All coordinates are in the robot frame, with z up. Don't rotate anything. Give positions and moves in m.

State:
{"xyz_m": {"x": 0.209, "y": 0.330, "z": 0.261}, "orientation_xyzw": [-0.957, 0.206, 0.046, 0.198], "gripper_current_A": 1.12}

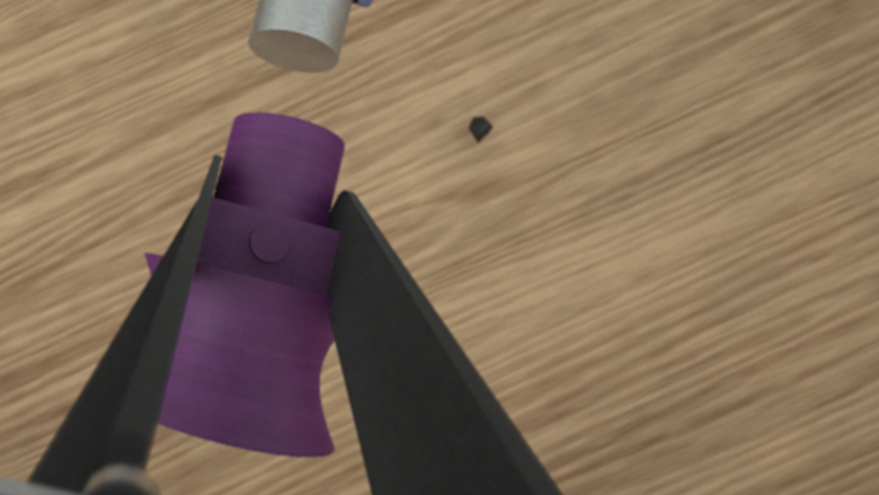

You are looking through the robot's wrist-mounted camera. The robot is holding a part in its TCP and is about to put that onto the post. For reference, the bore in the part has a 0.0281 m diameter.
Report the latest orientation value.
[-0.957, 0.206, 0.046, 0.198]

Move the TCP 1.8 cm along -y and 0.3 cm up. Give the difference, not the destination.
{"x": 0.000, "y": -0.018, "z": 0.003}
